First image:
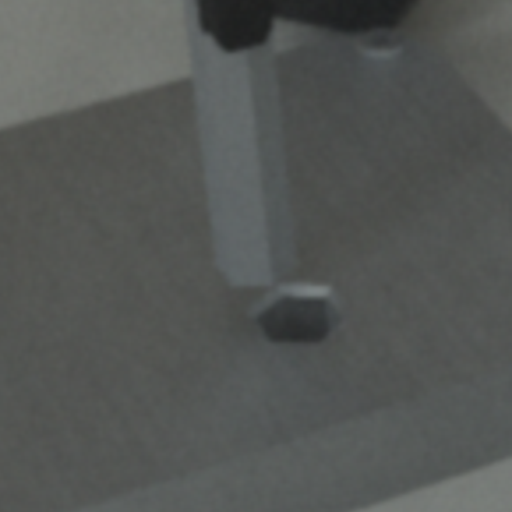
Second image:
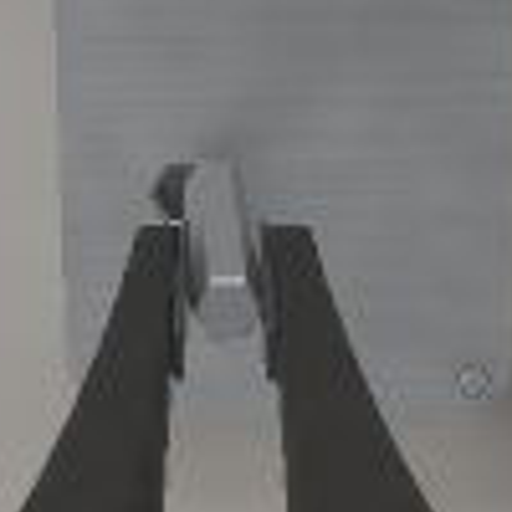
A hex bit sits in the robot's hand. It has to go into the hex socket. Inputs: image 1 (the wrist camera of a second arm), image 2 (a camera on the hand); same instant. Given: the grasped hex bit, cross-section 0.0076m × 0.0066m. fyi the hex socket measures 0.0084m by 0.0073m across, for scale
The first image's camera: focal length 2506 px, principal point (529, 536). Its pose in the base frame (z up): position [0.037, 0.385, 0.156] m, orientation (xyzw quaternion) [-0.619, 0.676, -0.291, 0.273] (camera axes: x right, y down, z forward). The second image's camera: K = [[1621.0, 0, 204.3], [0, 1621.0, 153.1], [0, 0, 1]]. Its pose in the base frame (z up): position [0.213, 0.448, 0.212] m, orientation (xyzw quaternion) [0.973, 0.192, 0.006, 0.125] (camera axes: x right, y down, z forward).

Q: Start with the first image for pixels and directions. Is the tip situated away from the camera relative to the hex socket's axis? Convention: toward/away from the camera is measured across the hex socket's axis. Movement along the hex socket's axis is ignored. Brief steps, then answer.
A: The first image: tip at (257, 269), hex socket at (299, 313)
The second image: tip at (213, 184), hex socket at (186, 195)
Let g be the gap along the axis, d the offset away from the first image's camera, and s the offset to the right in the first image
s ≈ -3.5 mm
In the first image it looks 4.4 mm out along the axis: 0.79 g + 0.61 d + 0.01 s = 4.4
In the second image it looks 3.2 mm across the axis (right is positive): 0.99 d - 0.17 s = 3.2
Solving: g = 3.6 mm, d = 2.6 mm
Final answer: yes
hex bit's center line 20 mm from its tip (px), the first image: (235, 80)
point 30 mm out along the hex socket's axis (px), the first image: (274, 36)
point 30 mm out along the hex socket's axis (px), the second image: (173, 269)
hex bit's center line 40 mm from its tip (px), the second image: (225, 291)
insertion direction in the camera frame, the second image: [0.04, -0.25, 0.97]
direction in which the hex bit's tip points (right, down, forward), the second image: [-0.02, -0.26, 0.97]
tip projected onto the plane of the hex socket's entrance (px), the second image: (214, 177)
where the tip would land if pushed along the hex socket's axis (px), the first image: (260, 299)
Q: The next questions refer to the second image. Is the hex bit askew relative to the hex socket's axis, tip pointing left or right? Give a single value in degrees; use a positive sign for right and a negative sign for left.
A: -4
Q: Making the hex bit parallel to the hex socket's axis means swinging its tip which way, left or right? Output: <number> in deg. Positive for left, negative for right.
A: -4
